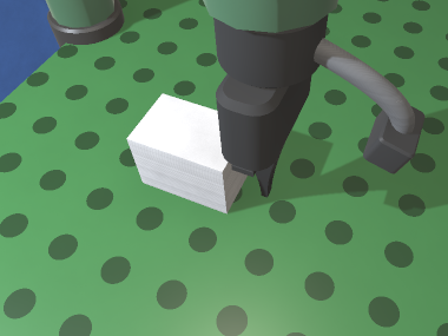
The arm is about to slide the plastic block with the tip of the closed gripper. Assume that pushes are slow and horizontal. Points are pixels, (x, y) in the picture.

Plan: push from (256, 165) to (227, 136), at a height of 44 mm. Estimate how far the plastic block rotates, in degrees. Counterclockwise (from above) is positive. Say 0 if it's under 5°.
15
